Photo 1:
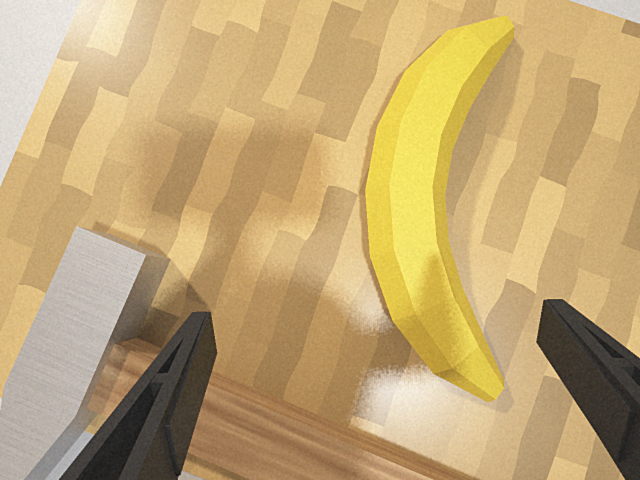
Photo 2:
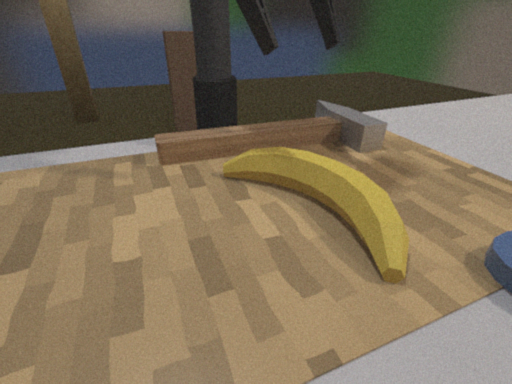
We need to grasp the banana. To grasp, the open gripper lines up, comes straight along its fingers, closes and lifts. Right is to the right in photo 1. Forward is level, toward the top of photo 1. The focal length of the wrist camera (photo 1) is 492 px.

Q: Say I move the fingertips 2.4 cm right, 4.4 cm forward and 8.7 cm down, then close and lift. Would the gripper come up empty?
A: No.

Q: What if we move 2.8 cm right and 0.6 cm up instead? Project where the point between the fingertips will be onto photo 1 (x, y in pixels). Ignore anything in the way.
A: [511, 329]

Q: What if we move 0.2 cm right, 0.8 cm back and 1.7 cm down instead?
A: [379, 354]

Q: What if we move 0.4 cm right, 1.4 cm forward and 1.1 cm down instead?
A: [386, 265]
